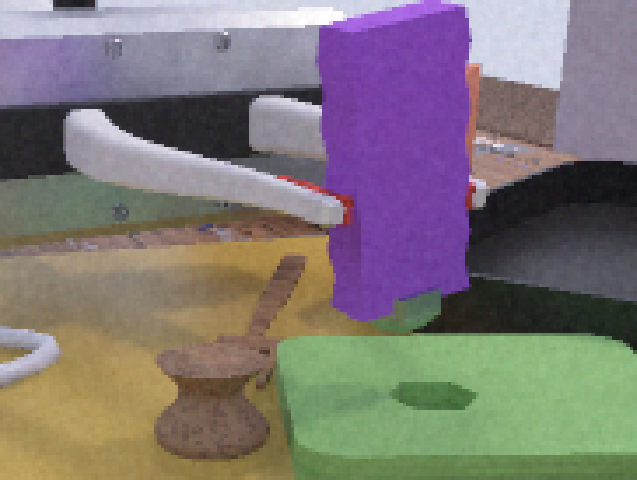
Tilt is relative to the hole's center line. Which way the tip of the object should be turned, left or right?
It should be turned to the left.
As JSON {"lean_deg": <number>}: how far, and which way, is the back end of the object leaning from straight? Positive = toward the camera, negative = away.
{"lean_deg": 8}
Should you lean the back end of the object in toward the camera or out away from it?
away
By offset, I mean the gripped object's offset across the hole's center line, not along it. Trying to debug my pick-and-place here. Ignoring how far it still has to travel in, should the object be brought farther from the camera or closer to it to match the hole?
Closer
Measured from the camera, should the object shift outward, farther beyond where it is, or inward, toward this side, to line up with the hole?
Inward
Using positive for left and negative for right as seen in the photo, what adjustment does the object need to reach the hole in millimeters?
-8.6 mm
